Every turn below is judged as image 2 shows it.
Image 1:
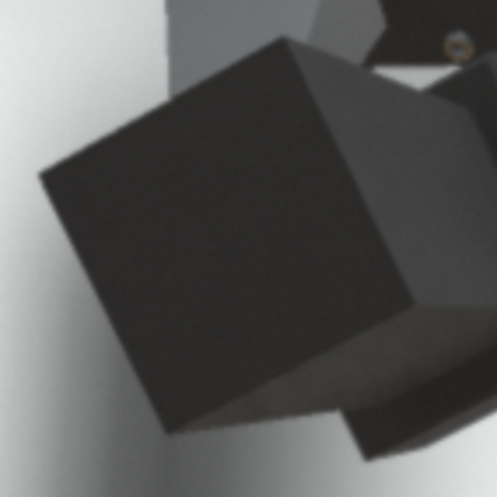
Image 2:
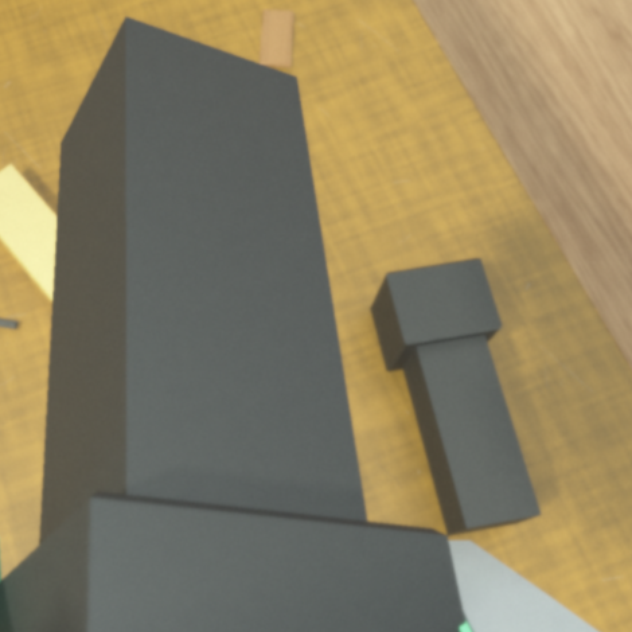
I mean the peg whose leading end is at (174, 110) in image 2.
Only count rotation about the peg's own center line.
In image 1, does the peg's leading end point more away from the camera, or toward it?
toward
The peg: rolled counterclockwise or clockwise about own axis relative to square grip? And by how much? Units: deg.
26.7° clockwise
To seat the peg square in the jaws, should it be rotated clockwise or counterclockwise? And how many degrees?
26.7° counterclockwise
